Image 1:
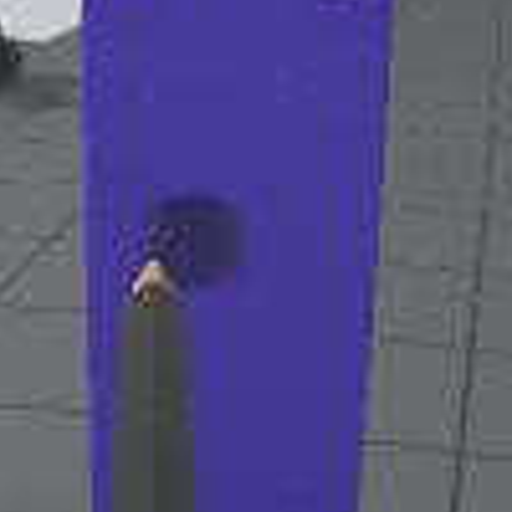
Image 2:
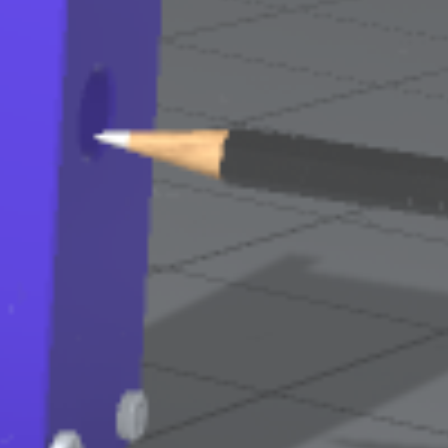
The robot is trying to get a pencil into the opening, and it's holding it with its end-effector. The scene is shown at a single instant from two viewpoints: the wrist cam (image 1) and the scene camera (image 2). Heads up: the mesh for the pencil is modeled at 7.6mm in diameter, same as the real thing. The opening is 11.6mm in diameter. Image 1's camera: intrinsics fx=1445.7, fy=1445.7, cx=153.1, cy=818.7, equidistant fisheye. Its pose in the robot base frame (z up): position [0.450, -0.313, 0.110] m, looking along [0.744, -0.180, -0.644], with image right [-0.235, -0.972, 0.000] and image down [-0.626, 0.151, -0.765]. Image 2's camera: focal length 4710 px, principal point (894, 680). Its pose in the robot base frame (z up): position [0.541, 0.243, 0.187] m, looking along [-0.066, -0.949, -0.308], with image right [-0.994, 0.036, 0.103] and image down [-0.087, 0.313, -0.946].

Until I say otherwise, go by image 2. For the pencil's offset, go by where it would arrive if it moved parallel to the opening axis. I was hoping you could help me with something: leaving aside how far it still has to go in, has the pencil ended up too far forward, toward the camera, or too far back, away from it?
forward

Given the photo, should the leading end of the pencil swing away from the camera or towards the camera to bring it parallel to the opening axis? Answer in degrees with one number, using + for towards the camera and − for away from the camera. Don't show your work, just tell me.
-1

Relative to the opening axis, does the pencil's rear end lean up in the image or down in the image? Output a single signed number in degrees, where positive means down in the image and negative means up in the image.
0
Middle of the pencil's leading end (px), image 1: (153, 263)
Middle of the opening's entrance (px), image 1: (194, 243)
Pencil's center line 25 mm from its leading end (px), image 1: (153, 339)
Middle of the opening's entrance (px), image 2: (97, 113)
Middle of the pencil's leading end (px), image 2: (97, 136)
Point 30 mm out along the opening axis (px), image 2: (319, 147)
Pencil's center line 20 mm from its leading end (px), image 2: (247, 158)
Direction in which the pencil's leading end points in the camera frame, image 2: [-0.97, -0.16, 0.16]
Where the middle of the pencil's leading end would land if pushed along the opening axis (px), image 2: (82, 134)
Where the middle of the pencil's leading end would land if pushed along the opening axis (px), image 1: (153, 257)

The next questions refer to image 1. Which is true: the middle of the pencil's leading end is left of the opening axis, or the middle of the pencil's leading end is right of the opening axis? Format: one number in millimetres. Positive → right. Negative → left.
-5

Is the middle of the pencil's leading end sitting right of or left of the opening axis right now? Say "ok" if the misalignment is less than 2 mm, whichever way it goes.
Left
